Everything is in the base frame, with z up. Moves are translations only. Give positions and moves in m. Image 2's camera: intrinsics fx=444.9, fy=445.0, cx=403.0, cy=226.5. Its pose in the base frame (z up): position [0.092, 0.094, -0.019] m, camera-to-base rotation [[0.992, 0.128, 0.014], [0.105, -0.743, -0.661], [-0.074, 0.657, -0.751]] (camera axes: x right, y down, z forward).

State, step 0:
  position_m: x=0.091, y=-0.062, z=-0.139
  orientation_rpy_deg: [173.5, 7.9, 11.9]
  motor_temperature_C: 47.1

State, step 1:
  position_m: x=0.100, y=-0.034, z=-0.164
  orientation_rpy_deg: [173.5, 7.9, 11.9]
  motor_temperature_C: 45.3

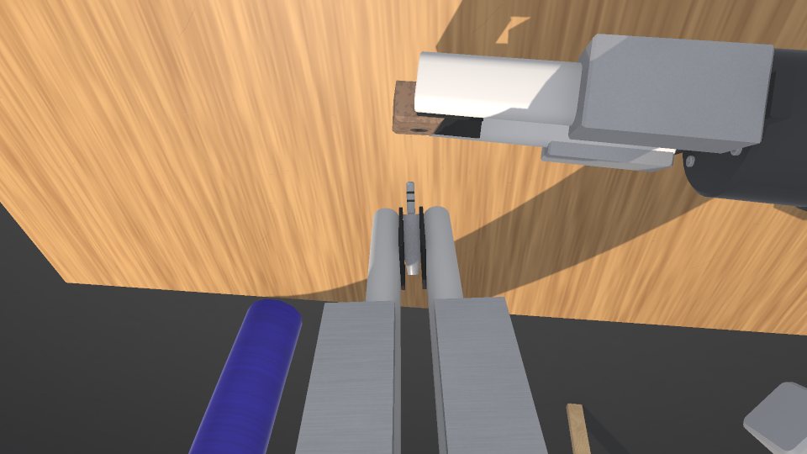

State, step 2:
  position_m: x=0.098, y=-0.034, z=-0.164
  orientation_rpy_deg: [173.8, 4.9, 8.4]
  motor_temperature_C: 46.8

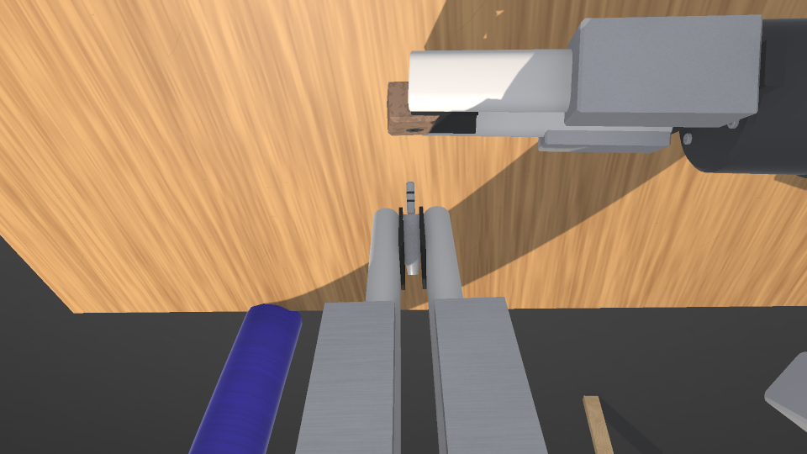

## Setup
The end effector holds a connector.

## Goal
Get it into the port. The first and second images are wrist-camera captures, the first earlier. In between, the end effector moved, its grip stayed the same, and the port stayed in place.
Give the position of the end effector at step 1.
x=0.100, y=-0.034, z=-0.164
